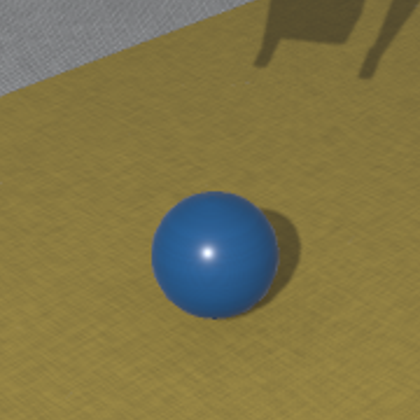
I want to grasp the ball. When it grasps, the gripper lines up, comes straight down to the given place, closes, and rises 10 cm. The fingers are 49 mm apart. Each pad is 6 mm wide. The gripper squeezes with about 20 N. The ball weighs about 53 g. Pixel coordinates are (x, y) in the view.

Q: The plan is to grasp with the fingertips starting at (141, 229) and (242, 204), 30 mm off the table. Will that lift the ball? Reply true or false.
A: false
